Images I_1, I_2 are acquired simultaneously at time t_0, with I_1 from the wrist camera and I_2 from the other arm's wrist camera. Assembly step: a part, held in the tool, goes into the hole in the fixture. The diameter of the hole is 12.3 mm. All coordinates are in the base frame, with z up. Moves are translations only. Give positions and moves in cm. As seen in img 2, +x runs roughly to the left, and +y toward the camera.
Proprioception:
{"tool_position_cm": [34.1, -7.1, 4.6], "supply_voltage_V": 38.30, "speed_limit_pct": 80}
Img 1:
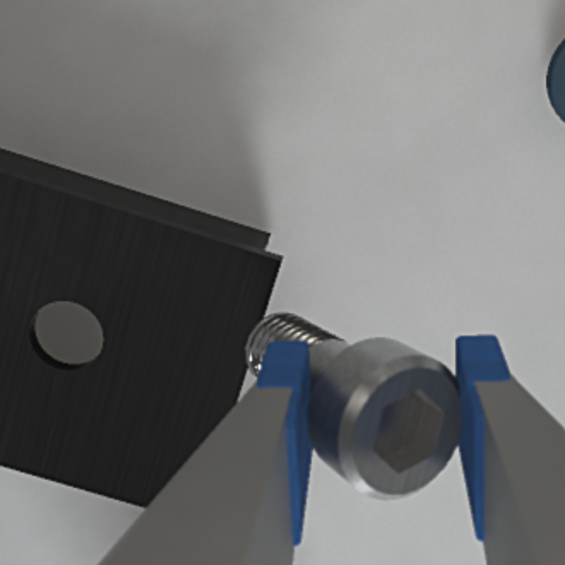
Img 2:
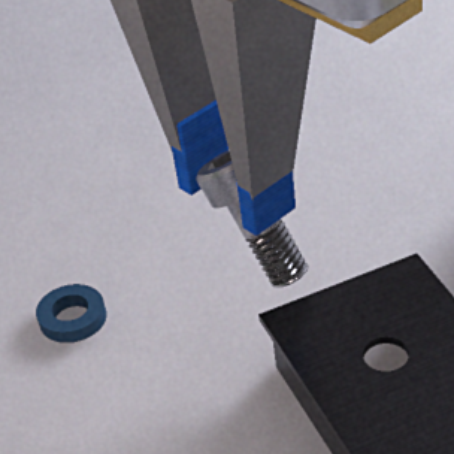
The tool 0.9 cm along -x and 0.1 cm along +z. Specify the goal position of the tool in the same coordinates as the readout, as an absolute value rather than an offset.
[33.2, -7.1, 4.7]
